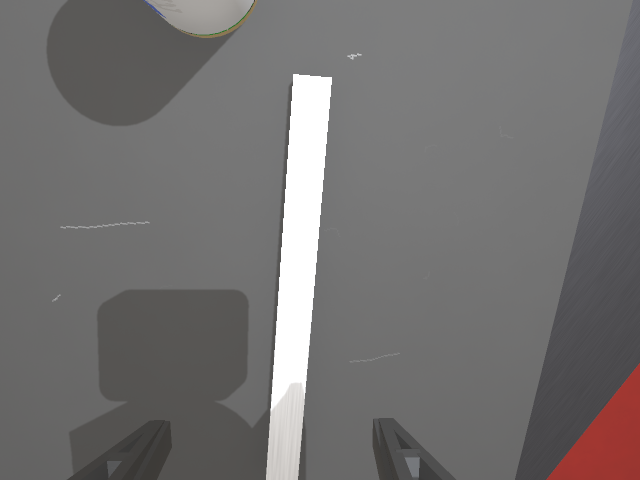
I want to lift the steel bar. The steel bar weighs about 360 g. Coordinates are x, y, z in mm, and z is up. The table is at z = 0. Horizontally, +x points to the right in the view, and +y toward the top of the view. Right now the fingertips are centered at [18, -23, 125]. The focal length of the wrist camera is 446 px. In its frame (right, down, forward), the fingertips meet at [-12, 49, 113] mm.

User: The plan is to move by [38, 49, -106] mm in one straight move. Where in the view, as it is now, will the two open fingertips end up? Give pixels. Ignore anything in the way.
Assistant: [316, 197] and [424, 197]

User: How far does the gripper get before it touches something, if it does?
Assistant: All the way

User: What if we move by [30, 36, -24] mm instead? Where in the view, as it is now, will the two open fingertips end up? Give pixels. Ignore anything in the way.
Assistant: [292, 269] and [466, 268]

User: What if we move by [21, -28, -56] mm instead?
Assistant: [273, 407] and [404, 406]

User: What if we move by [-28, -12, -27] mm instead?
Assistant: [109, 414] and [271, 413]

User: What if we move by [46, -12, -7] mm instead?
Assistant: [349, 455] and [533, 453]

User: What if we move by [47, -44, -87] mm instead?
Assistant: [336, 401] and [445, 400]

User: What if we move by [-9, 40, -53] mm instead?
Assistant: [184, 237] and [329, 237]
